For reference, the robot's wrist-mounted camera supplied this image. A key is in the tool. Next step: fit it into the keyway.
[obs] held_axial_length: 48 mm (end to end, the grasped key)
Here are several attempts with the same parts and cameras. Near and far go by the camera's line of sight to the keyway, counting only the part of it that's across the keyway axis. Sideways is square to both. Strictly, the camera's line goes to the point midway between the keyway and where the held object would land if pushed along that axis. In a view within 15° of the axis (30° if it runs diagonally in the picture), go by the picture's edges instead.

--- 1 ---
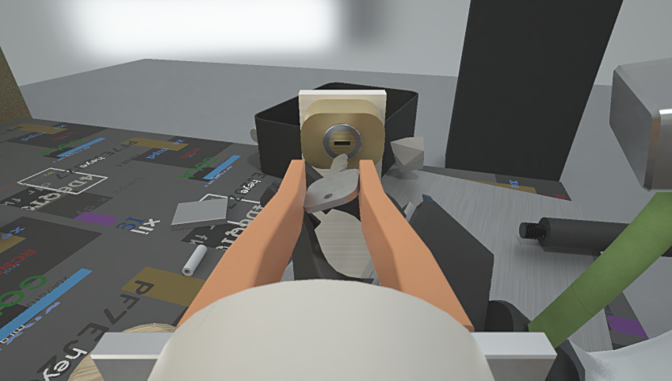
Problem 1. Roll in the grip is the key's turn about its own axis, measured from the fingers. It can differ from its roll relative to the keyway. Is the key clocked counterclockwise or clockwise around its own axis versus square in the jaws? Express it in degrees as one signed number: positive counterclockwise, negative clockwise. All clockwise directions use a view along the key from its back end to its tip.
+23.0

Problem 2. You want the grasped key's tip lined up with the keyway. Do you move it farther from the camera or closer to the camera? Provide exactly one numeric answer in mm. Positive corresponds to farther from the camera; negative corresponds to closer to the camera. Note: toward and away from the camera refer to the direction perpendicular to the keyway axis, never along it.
-3.9

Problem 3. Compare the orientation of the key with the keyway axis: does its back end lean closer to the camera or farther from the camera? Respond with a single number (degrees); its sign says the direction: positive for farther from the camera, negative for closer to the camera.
-0.6

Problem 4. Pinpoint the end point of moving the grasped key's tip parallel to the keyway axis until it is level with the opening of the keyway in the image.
[342, 149]

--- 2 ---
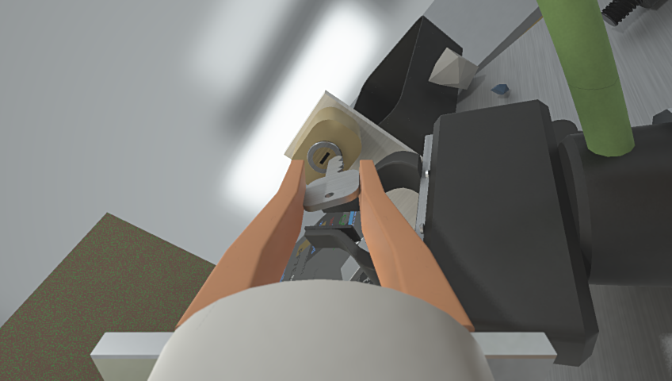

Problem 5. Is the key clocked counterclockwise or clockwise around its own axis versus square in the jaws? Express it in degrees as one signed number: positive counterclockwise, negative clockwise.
+19.3

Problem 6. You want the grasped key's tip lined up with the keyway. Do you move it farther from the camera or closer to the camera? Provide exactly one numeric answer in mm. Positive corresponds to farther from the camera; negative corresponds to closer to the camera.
+11.3

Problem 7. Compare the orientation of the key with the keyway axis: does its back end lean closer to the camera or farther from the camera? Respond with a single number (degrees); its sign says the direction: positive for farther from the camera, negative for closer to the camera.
-1.8

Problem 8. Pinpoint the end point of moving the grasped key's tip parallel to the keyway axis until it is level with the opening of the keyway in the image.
[338, 141]

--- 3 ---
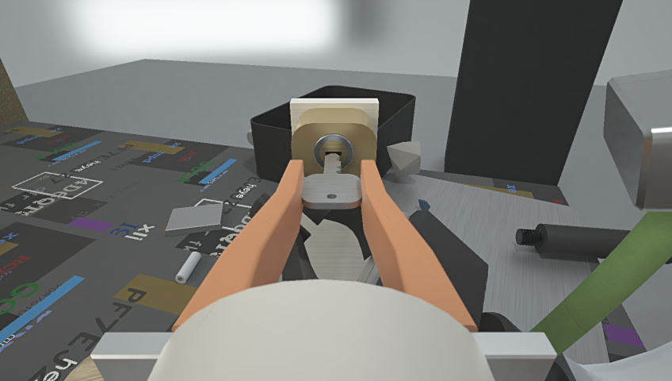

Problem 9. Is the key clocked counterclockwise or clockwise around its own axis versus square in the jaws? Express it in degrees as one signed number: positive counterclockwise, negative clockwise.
0.0

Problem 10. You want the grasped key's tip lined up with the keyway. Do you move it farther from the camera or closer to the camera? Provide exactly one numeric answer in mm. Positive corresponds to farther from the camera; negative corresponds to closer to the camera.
0.0

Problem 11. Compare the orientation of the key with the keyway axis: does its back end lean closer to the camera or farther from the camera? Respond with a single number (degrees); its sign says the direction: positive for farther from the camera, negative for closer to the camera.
0.0

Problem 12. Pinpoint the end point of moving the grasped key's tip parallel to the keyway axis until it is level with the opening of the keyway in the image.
[333, 153]

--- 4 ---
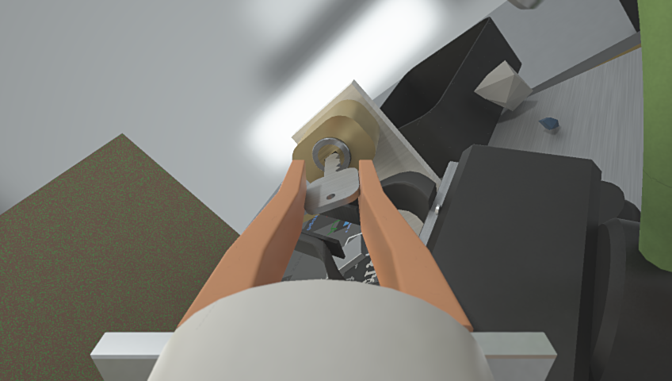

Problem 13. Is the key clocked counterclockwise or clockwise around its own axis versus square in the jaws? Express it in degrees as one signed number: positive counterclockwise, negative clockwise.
+22.6

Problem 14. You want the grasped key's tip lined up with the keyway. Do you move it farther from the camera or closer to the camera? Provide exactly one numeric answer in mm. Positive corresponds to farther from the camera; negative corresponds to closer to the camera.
+2.2

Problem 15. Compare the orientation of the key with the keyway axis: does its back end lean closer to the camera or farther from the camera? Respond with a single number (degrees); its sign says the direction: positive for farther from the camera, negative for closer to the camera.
-6.4

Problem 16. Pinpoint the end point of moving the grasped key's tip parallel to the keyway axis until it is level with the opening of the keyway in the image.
[334, 154]

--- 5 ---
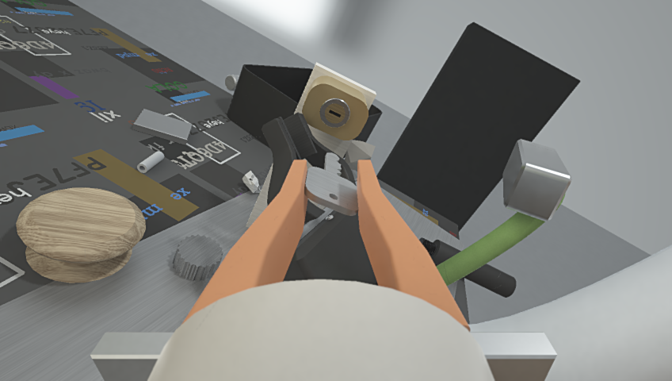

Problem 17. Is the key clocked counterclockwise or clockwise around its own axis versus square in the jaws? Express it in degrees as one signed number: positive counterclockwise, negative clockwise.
-25.8

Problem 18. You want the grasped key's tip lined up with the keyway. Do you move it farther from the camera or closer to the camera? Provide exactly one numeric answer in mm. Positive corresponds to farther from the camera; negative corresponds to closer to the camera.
+0.1

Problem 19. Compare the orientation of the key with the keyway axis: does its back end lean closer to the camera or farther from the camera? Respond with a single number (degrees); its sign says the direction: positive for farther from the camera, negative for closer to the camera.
0.0

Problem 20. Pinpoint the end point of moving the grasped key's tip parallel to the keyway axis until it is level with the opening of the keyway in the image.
[334, 113]

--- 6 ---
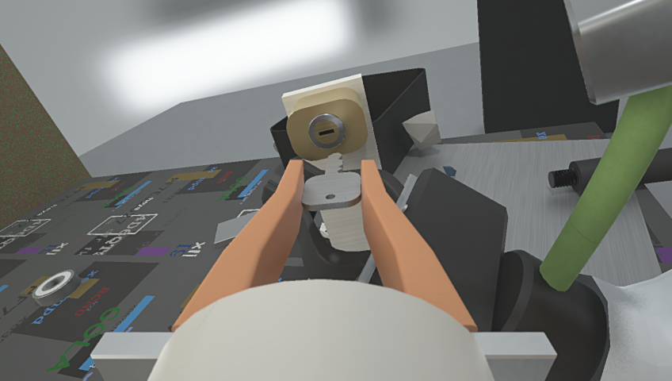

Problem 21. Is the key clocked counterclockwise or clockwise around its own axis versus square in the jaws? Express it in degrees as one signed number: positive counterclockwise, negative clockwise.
+8.8

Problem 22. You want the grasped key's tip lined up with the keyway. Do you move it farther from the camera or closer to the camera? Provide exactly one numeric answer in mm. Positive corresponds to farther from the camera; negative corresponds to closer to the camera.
-3.8

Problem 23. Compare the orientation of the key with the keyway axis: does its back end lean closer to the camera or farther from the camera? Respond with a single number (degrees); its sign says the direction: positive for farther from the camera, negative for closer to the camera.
+0.7

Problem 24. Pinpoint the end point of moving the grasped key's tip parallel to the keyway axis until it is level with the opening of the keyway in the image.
[337, 139]

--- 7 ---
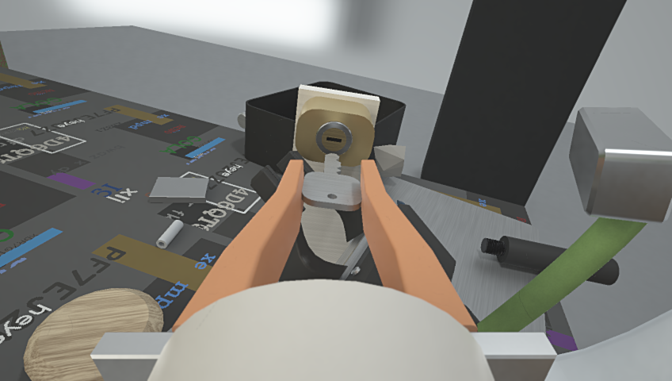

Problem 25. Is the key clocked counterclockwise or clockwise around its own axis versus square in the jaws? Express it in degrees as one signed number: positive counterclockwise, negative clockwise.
-8.8

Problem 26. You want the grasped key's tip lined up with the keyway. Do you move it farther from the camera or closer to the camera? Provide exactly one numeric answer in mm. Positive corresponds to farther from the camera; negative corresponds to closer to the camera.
-0.2

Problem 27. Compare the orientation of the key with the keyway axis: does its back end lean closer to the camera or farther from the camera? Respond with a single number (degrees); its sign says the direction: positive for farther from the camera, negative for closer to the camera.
0.0

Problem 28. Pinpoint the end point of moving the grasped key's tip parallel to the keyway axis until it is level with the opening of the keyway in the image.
[333, 139]

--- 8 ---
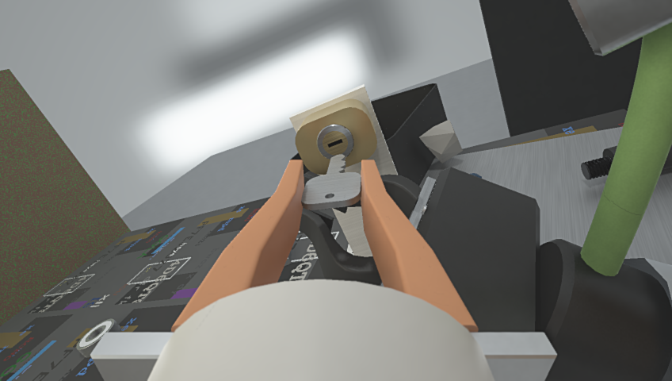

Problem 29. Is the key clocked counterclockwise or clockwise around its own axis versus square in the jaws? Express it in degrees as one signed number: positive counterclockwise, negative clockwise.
+10.7

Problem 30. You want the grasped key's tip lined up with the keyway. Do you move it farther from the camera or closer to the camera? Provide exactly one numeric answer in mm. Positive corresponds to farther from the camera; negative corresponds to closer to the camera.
-1.1

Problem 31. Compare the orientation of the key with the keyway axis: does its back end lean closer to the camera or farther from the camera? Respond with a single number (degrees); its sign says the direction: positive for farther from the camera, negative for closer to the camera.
+4.8

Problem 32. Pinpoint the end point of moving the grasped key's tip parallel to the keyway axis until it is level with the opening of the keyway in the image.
[340, 146]
